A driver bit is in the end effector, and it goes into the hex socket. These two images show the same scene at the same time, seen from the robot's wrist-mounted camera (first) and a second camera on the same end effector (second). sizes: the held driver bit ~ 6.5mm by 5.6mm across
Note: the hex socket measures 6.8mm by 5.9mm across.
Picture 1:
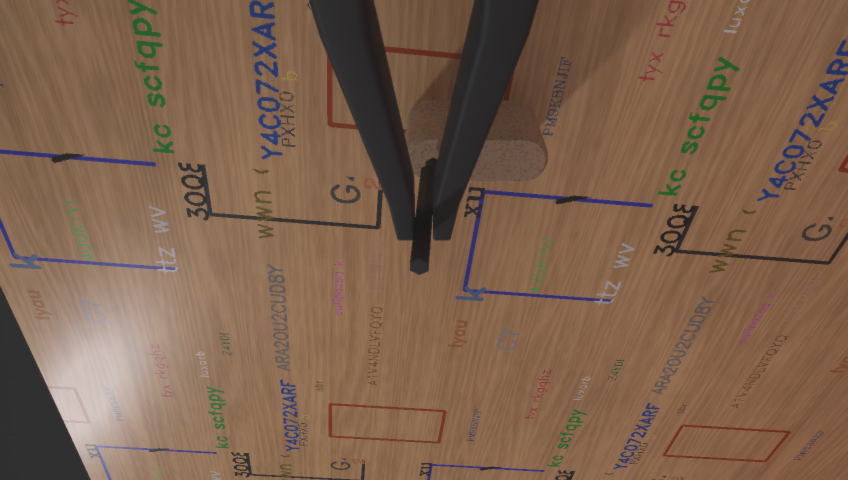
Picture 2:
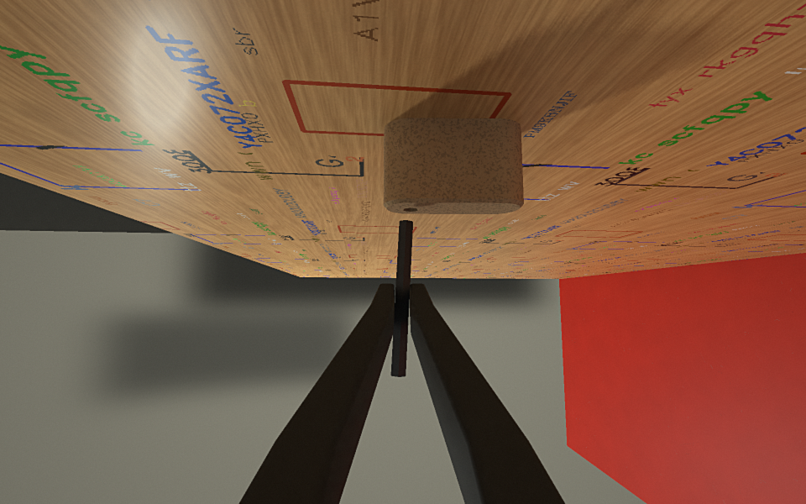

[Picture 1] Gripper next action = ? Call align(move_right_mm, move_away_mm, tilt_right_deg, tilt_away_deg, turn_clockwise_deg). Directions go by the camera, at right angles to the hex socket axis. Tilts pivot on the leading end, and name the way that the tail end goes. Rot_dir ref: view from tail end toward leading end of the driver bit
align(1.9, 0.1, 3, 3, 1)
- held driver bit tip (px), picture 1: [428, 171]
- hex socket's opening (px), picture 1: [433, 164]
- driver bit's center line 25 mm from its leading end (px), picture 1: [425, 205]
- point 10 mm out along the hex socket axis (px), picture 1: [433, 178]
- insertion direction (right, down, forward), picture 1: [0.00, -0.61, 0.79]
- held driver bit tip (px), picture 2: [406, 221]
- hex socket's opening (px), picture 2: [410, 209]
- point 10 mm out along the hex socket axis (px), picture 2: [410, 233]
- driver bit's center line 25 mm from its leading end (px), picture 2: [403, 283]
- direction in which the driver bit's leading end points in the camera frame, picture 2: [0.05, -0.99, 0.16]
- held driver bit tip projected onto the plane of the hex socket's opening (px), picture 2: [406, 209]
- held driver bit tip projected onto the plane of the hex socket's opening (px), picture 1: [428, 164]
